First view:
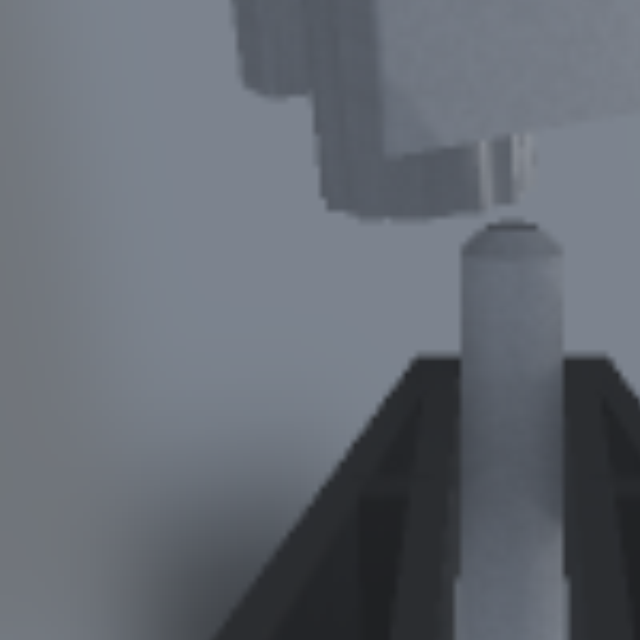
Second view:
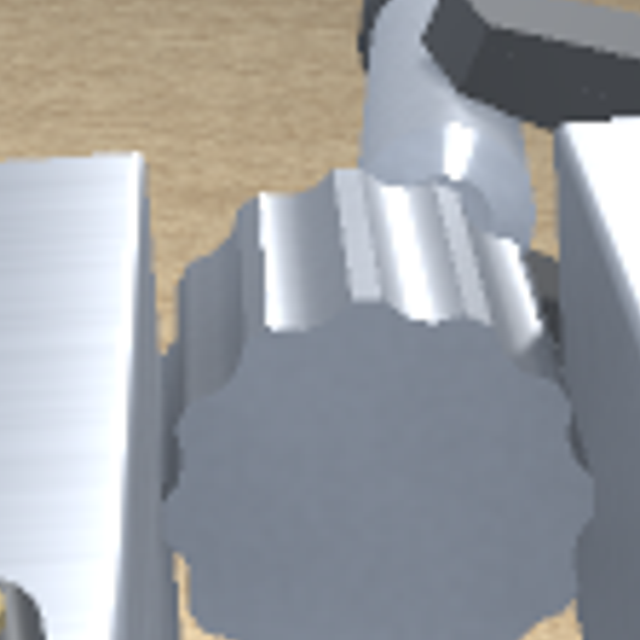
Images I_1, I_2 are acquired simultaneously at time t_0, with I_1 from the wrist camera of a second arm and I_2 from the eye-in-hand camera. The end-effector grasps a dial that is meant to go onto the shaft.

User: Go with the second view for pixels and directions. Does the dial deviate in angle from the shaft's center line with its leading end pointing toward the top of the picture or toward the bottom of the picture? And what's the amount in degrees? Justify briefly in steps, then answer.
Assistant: Leading end at (356, 355)
10 mm back along its center line: (367, 434)
If it were straight, that would be at (351, 411)
The difference has a component of 23.4 px toward the bottom of the picture
At about 23.3 px/mm, that's 23.4 / 23.3 = 1.0 mm
Its rear end leans asin(1.0 / 10) = 6° that way, so its leading end points toward the top of the picture
So: 6 deg up
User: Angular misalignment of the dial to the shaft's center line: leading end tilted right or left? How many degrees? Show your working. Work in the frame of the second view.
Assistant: Leading end at (356, 355)
10 mm back along its center line: (367, 434)
If it were straight, that would be at (351, 411)
The difference has a component of 16.0 px right
At about 23.85 px/mm, that's 16.0 / 23.85 = 0.7 mm
Its rear end leans asin(0.7 / 10) = 4° that way, so its leading end points left
So: 4 deg left
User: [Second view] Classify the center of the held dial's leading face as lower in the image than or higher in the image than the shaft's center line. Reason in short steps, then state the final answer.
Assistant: Leading end at (356, 355), shaft at (444, 223)
Gap along the axis ≈ 2.6 mm
Pushed straight on, it lands at (357, 342)
Its miss has a component of 120.8 px toward the bottom of the picture
Scale that way ≈ 21.71 px/mm
Offset = 120.8 / 21.71 = 5.6 mm
So: lower
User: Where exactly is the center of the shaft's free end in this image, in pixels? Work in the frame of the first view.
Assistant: (512, 226)
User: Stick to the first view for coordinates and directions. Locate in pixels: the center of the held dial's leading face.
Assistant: (429, 190)
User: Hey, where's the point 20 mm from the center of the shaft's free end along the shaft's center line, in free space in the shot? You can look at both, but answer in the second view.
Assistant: (447, 321)
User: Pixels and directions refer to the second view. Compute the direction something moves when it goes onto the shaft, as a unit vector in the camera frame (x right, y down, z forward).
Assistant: [0.09, -0.18, 0.98]
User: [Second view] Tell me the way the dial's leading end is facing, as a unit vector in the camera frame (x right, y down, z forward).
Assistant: [0.03, -0.28, 0.96]
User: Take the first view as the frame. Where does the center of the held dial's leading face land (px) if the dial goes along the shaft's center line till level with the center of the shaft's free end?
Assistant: (429, 223)
